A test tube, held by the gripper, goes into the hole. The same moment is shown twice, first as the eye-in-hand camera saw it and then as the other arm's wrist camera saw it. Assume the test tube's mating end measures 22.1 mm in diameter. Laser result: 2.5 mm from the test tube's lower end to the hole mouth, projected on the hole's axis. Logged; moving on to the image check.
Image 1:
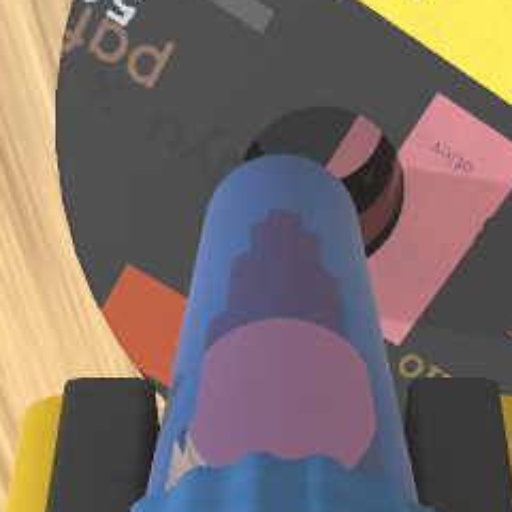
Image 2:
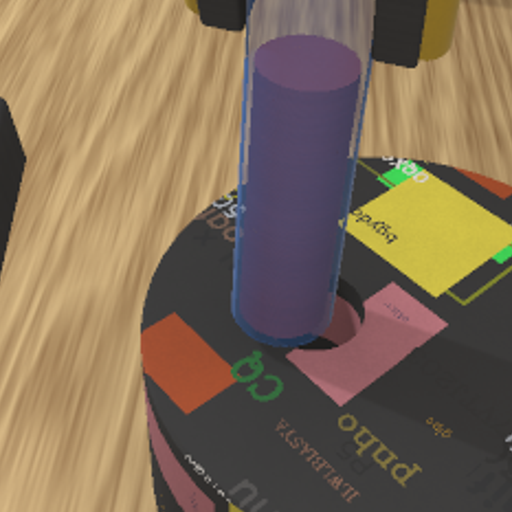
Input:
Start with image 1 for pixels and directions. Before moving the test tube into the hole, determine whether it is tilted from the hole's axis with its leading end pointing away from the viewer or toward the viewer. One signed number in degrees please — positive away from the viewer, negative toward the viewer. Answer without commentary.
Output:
1
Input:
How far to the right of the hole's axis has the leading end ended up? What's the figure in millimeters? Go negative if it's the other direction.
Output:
-5.5
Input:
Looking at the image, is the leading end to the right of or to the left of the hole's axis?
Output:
left
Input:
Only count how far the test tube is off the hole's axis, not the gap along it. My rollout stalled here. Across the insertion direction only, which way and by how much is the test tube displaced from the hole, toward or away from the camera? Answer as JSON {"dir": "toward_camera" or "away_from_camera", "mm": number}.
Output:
{"dir": "away_from_camera", "mm": 5.0}
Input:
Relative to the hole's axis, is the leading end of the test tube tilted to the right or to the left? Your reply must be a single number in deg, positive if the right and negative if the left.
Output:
-1
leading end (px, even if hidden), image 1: (281, 230)
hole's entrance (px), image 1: (320, 192)
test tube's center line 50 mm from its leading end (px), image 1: (281, 359)
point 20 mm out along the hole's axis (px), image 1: (321, 234)
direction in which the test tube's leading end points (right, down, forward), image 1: [0.00, -0.48, 0.88]
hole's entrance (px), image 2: (311, 308)
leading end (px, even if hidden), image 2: (281, 310)
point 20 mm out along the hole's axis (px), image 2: (317, 244)
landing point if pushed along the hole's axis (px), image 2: (281, 318)
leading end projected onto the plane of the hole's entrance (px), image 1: (281, 225)
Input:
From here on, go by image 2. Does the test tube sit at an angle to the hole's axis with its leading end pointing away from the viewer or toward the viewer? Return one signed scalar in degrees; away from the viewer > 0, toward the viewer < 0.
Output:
-1
